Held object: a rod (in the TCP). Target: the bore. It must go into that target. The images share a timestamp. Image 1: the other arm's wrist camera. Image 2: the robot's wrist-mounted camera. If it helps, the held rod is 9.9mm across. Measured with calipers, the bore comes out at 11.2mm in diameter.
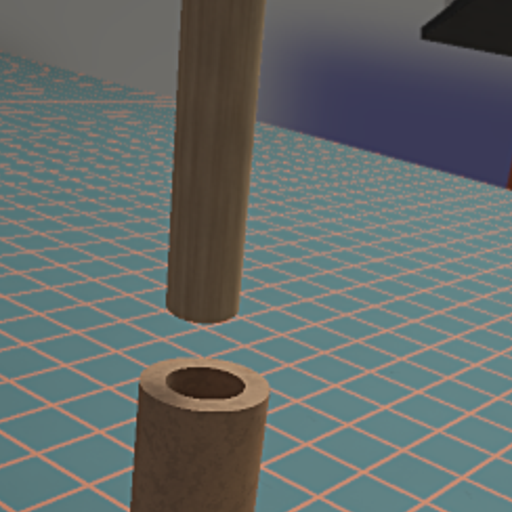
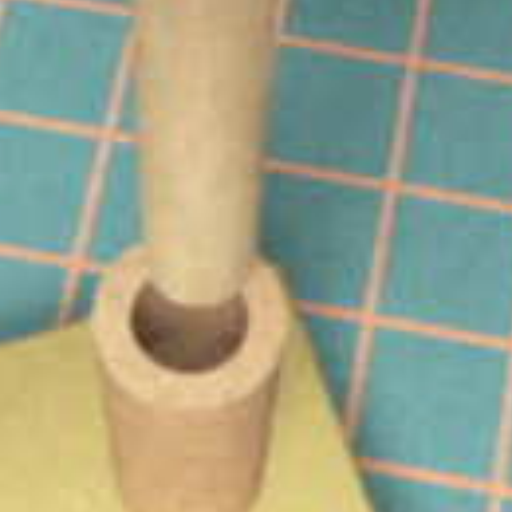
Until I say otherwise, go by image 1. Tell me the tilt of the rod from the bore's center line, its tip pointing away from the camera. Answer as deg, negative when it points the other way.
2
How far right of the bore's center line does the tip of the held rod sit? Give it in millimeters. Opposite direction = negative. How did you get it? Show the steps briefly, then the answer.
Tip at [202, 311], bore at [205, 382]
Gap along the axis ≈ 10.9 mm
Pushed straight in, it lands at [195, 383]
Its miss has a component of 10.1 px left
Scale that way ≈ 7.18 px/mm
Offset = 10.1 / 7.18 = 1.4 mm
=> -1.4
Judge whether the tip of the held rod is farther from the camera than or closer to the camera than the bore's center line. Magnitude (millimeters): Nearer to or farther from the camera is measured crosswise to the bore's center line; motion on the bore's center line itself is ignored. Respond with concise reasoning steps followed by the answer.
Image 1: tip at [202, 311], bore at [205, 382]
Image 2: tip at [199, 258], bore at [189, 318]
Let g be the gap along the axis, d the offset away from image 1's camera, and s the offset to the right in image 1
s ≈ -1.4 mm
In image 1 it looks 9.7 mm out along the axis: 0.91 g + 0.41 d = 9.7
In image 2 it looks 5.3 mm out along the axis: 0.37 g - 0.79 d - 0.49 s = 5.3
Solving: g = 11.0 mm, d = -0.7 mm
=> closer, 0.7 mm
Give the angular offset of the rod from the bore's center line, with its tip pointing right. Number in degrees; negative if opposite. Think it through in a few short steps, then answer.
Tip at [202, 311]
30 mm back along its center line: [218, 85]
If it were straight, that would be at [223, 85]
The difference has a component of 5.6 px left
At about 8.22 px/mm, that's 5.6 / 8.22 = 0.7 mm
Its tail end leans asin(0.7 / 30) = 1° that way, so its tip points right
=> 1
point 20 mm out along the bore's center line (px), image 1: [219, 247]
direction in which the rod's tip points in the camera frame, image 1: [-0.13, 0.90, 0.41]
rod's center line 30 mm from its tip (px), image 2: [202, 69]
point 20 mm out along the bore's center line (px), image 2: [190, 228]
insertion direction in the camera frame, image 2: [0.00, 0.36, 0.93]
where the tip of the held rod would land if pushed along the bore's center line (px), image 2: [198, 305]
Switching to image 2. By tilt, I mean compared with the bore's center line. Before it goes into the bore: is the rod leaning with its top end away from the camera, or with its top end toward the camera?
away
